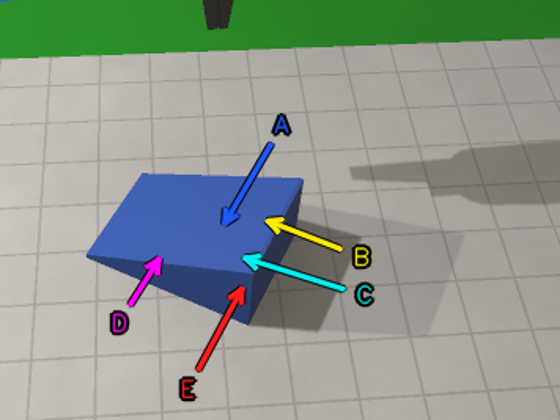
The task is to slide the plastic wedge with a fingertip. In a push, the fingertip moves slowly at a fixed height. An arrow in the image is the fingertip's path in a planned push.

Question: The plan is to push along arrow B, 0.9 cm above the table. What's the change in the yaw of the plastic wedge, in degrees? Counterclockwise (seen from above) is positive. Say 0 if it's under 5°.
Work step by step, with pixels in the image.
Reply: The push goes from (340, 248) to (268, 221).
In the image, it goes mostly left.
The center of mass is at (215, 238). Projected to the push's height, it's at (215, 245).
The push's line passes above the center of mass.
Pushing left, above the center of mass, turns it counterclockwise.
Answer: 21
